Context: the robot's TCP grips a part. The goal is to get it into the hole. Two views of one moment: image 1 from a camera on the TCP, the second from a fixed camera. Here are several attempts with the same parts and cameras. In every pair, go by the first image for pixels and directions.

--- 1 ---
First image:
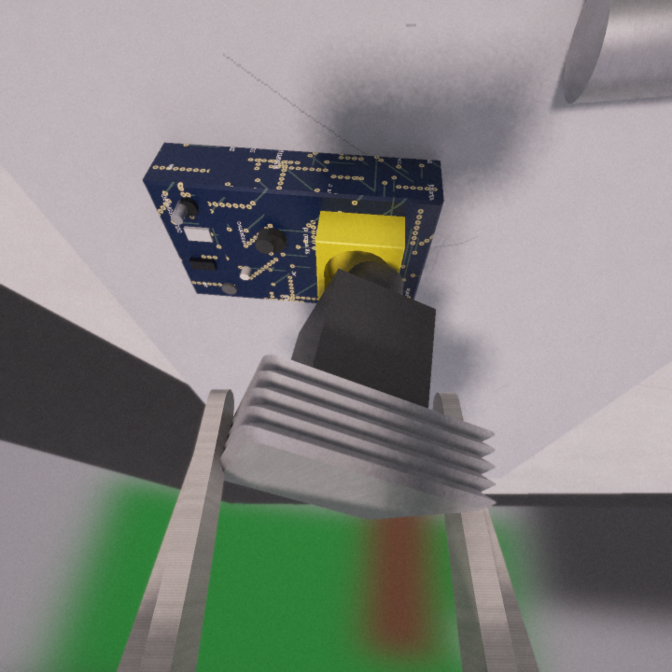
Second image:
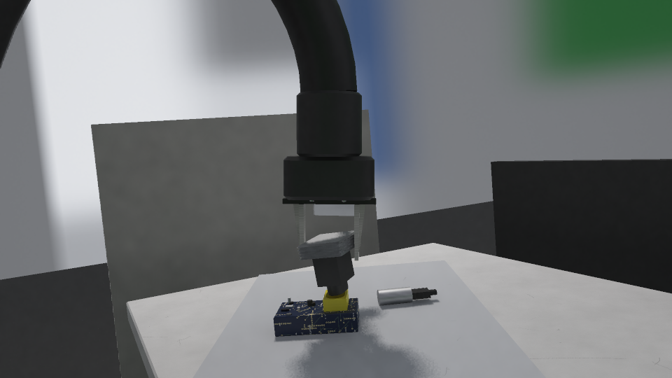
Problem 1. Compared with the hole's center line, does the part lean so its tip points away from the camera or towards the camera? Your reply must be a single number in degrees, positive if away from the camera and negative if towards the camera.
0
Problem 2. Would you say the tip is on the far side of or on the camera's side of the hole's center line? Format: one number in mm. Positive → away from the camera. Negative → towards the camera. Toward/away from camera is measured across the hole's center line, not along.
-1
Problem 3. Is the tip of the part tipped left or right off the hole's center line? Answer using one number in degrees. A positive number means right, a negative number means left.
6
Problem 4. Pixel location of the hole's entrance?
(356, 288)
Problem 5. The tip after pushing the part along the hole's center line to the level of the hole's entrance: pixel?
(366, 286)
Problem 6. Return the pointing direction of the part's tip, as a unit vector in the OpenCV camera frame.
[0.20, -0.83, 0.52]

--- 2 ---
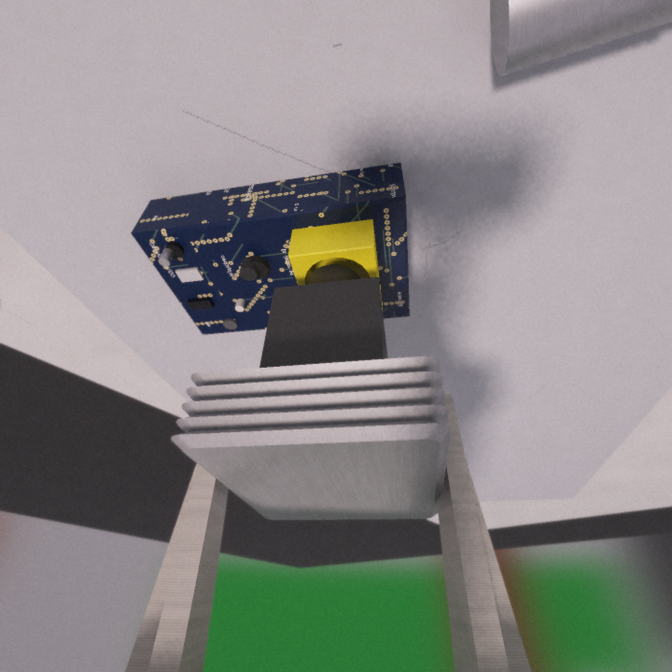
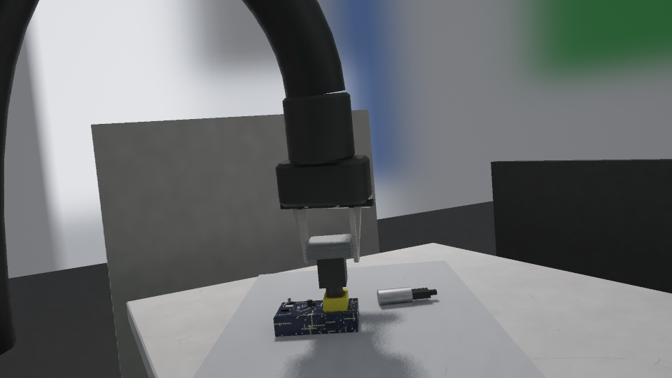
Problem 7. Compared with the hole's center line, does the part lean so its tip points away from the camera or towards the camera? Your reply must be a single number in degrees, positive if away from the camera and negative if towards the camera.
0
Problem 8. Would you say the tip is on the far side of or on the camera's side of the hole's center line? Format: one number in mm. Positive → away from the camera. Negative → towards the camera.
0
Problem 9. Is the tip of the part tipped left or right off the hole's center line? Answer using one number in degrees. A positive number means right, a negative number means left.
0
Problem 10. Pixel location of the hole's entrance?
(340, 297)
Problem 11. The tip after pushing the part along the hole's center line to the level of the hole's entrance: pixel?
(338, 297)
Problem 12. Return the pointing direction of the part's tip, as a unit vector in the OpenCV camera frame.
[0.03, -0.78, 0.62]

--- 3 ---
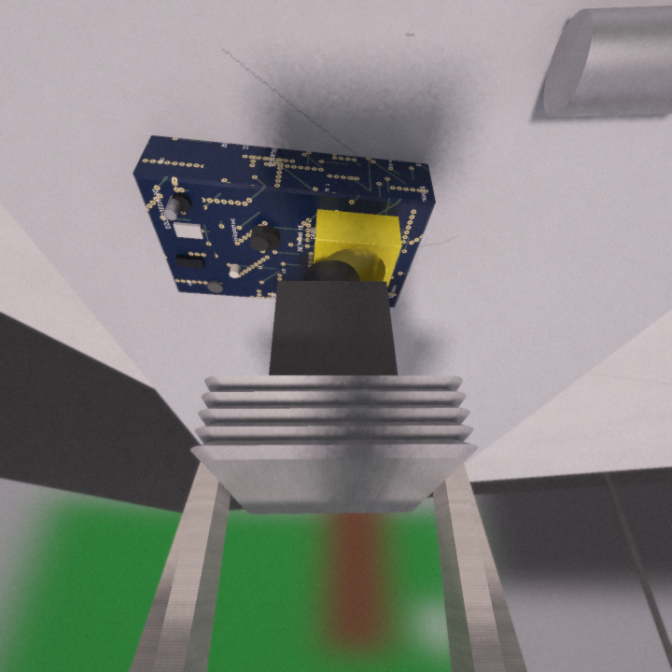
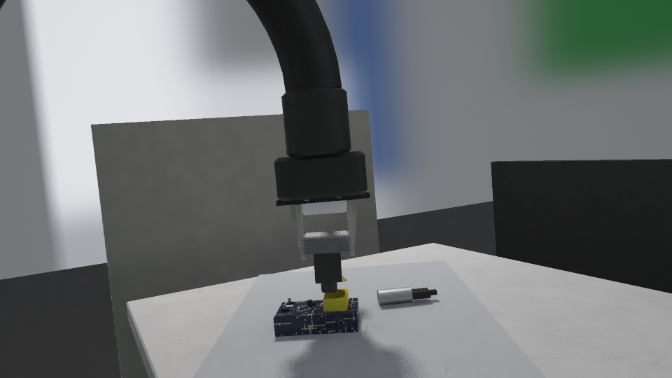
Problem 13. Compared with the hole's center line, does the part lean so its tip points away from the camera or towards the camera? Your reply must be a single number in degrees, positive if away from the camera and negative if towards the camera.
2
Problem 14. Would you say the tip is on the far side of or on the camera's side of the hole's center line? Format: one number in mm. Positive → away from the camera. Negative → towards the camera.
-2
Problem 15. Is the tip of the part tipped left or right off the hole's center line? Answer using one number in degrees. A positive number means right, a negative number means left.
-2
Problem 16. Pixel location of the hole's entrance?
(350, 285)
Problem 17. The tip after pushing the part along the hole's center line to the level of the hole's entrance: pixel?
(331, 280)
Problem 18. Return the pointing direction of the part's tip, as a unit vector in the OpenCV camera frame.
[-0.02, -0.83, 0.56]

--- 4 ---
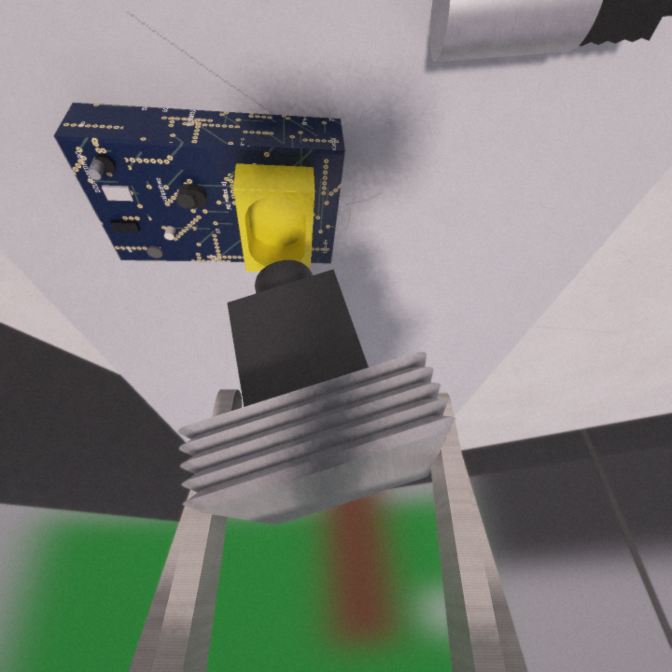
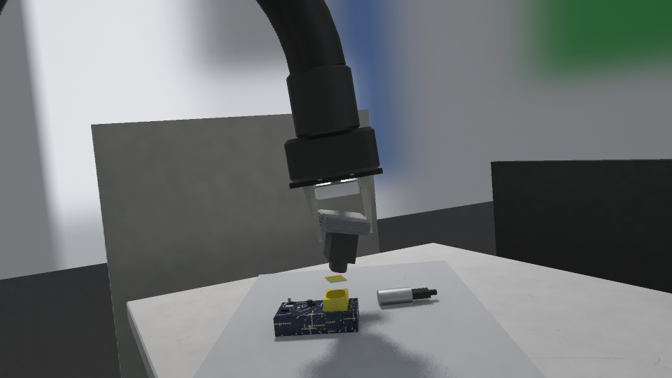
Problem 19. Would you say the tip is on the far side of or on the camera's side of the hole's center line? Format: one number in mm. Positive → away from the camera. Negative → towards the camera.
-2
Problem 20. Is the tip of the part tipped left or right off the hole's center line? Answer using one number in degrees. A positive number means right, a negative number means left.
-12
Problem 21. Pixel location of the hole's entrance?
(276, 236)
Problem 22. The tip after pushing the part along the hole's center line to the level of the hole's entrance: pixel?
(288, 231)
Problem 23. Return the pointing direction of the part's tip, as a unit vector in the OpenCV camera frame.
[-0.27, -0.83, 0.49]

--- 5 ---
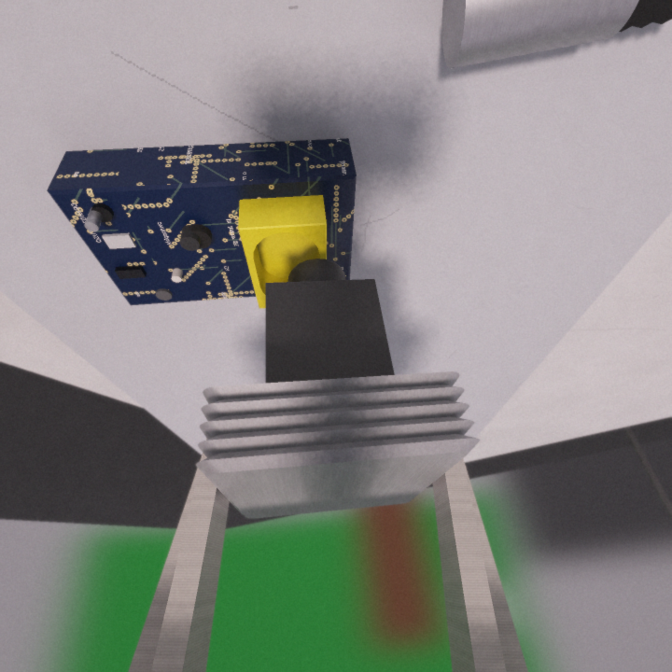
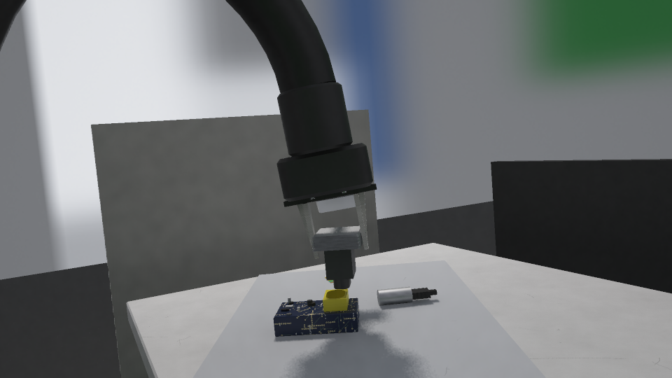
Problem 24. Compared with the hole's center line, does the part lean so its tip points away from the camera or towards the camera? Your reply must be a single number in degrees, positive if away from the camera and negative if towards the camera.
0
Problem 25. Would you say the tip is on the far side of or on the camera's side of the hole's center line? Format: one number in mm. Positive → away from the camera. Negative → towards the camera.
0
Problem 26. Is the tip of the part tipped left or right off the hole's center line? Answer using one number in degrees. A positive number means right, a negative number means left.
0
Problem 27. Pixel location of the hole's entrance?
(288, 271)
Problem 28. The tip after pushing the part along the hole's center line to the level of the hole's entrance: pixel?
(314, 270)
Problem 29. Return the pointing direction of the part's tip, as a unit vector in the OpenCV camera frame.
[-0.10, -0.84, 0.54]
